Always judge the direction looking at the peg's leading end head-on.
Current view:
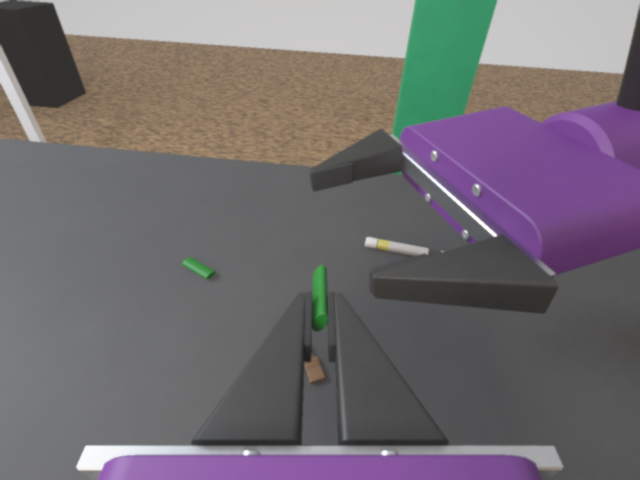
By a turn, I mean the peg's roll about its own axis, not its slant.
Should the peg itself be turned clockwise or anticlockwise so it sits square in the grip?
clockwise
